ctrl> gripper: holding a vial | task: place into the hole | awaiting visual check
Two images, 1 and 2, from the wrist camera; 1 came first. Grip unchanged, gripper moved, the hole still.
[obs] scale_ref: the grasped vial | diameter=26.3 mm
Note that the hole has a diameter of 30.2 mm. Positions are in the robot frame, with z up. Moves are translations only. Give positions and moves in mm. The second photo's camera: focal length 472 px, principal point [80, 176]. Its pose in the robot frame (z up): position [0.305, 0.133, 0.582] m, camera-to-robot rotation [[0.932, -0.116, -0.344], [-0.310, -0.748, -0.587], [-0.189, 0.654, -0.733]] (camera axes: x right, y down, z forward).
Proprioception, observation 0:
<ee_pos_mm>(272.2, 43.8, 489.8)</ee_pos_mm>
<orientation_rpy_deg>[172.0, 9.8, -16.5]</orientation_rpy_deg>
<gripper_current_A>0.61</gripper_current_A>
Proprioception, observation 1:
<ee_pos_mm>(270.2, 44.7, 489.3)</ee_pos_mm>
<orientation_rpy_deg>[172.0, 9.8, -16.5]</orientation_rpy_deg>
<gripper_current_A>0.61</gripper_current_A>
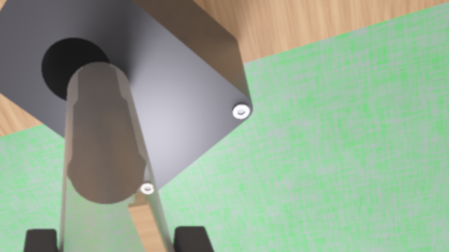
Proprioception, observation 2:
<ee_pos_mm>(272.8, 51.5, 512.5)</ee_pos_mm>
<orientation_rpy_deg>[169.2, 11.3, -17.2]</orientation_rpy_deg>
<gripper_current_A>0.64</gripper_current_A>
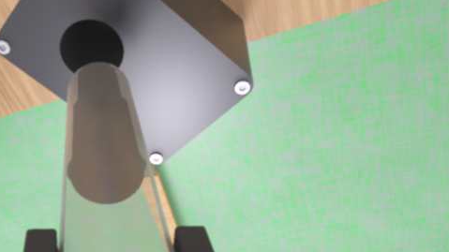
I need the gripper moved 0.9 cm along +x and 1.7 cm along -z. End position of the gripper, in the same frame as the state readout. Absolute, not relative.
(281.8, 51.5, 495.5)

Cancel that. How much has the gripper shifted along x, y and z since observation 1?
(2.6, 6.8, 23.2)
